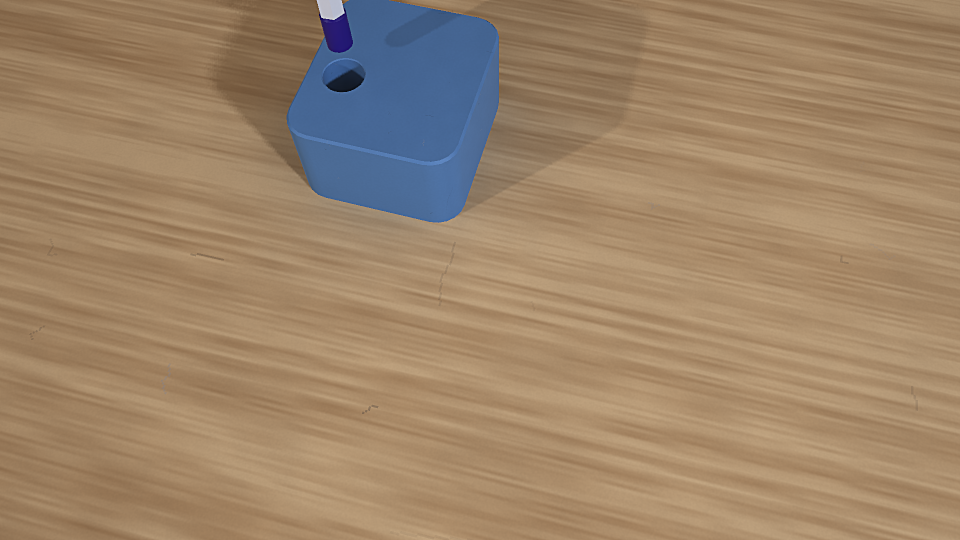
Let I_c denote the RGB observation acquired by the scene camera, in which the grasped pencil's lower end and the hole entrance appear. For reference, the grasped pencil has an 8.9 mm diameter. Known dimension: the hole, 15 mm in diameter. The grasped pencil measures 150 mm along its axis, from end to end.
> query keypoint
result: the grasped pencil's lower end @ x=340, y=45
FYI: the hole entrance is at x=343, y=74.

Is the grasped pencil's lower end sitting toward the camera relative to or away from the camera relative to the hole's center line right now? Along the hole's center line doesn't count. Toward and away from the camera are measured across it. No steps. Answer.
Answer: away
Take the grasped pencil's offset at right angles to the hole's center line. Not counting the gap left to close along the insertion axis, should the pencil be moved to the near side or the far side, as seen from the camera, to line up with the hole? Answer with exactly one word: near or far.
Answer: near
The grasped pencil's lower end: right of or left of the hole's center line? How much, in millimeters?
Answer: right, 1.4 mm
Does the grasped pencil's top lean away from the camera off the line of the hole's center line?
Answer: yes
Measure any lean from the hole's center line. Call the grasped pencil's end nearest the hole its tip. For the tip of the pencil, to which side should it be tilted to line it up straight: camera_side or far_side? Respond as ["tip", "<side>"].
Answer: ["tip", "far_side"]
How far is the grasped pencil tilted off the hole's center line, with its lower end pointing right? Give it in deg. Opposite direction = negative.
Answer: 1
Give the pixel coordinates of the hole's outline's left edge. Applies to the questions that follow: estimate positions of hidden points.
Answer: x=322, y=79
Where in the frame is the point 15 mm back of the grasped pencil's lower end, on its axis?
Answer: x=331, y=11
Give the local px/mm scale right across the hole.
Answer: 2.9
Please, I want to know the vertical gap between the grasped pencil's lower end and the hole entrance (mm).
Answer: 10.0 mm
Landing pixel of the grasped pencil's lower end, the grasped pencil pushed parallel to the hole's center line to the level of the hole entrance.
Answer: x=345, y=65
